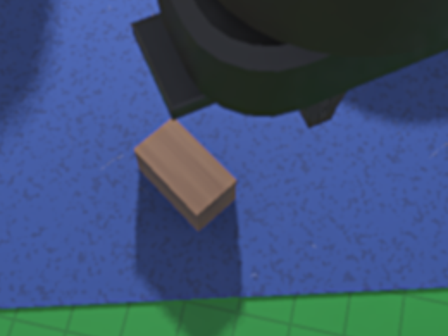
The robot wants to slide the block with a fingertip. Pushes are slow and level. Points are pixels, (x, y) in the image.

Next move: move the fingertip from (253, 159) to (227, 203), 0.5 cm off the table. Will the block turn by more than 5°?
Yes

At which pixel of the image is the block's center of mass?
(185, 174)

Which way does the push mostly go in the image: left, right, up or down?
down
